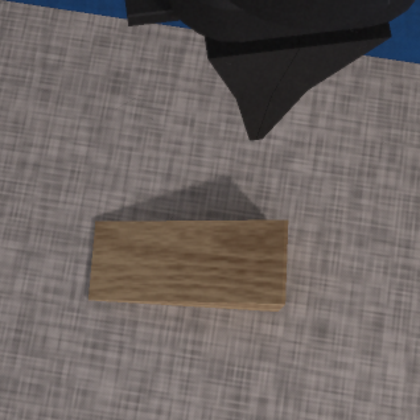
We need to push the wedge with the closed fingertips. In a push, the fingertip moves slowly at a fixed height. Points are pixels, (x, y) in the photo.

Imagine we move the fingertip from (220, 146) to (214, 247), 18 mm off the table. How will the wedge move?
It slides along with almost no turn.

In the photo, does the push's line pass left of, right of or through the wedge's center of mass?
Through it

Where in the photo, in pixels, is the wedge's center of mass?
(212, 264)

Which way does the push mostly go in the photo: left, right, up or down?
down
